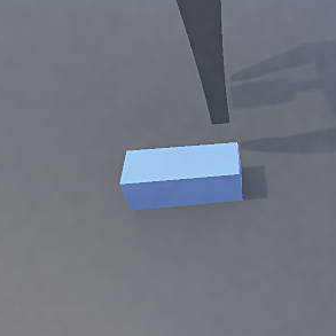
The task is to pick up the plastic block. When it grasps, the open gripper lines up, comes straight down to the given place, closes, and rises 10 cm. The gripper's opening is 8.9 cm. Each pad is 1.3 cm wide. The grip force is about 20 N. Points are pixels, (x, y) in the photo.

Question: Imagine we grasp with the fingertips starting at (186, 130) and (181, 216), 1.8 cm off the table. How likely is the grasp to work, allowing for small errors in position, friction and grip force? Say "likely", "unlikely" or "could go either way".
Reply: likely
